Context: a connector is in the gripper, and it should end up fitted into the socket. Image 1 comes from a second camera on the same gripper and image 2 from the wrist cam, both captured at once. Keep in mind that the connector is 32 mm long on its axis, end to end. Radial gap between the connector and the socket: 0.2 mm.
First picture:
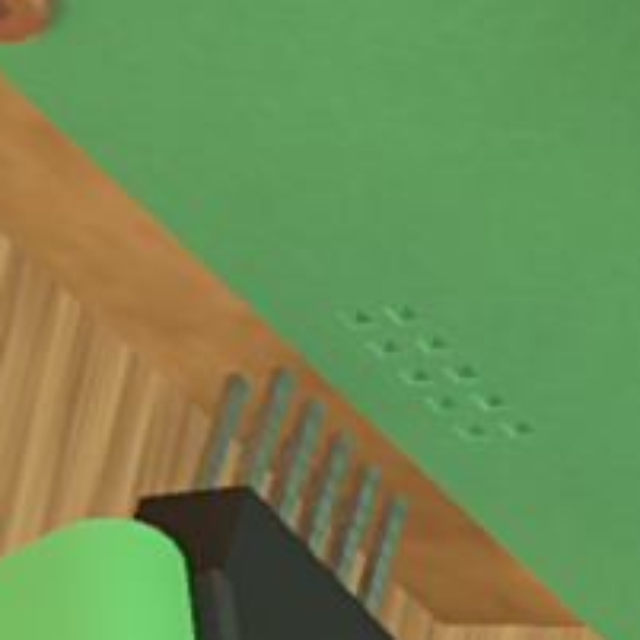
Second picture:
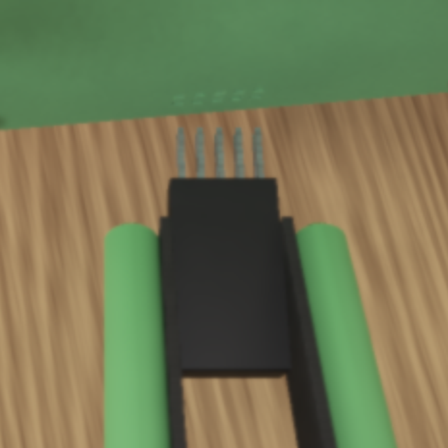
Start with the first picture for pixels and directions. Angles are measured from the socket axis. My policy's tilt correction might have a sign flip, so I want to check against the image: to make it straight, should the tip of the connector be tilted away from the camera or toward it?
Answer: The tip should be tilted toward the camera.

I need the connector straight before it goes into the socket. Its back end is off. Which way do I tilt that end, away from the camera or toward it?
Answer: Away from the camera.

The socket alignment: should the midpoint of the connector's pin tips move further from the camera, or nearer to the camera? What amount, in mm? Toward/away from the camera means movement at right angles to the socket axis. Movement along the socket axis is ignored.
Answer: 4 mm nearer
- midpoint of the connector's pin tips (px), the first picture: [318, 438]
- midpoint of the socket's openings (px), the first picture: [438, 376]
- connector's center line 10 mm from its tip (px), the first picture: [261, 620]
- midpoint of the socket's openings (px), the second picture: [218, 96]
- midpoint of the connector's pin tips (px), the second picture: [217, 131]
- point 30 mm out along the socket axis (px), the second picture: [251, 334]
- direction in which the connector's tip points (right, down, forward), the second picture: [0.00, -0.92, 0.40]
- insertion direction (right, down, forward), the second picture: [-0.09, -0.94, 0.33]
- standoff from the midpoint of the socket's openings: 3 mm
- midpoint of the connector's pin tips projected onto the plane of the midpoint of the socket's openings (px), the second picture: [215, 112]
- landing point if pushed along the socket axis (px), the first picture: [333, 387]
